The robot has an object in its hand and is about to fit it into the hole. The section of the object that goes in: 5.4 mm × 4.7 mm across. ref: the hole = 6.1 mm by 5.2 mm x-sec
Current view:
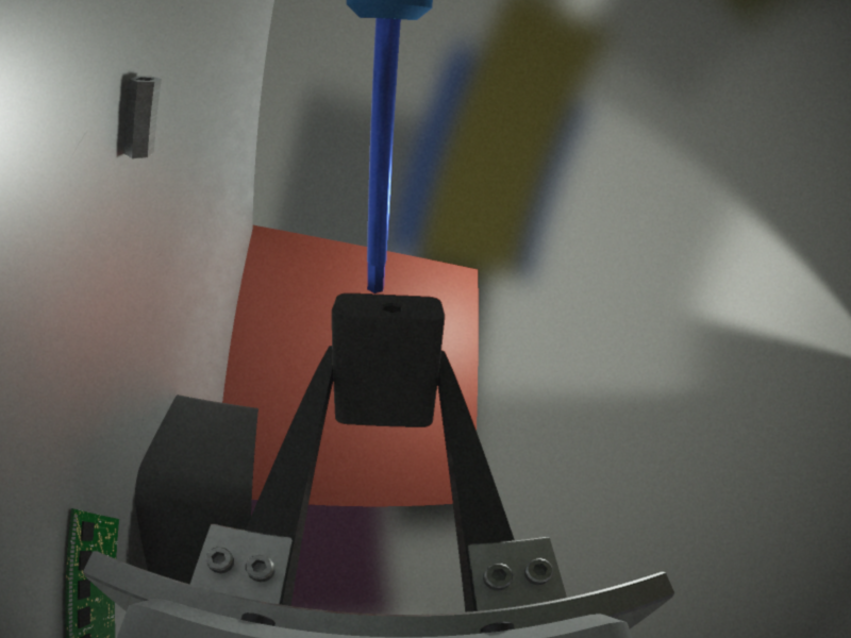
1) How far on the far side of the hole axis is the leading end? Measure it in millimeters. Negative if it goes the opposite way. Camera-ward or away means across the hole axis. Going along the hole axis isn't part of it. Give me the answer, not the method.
0

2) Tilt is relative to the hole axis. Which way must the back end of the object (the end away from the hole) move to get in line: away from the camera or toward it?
Away from the camera

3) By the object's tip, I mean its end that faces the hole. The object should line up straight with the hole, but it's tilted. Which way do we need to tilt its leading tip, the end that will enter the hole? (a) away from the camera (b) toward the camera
b

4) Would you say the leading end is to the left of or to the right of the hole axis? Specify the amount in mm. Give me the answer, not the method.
Left, 5 mm

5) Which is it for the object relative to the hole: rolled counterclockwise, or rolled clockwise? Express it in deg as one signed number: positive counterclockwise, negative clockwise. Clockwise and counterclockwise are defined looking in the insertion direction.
-5.2

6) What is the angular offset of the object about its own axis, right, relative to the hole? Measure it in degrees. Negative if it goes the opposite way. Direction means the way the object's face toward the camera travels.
-5.2
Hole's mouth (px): x=392, y=307
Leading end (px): x=375, y=288
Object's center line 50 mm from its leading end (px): x=382, y=117
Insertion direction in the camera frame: [-0.05, 0.94, 0.33]
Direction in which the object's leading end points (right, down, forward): [-0.07, 0.80, 0.60]
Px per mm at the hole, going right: 3.4
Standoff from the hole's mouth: 6 mm
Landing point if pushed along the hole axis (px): x=375, y=306
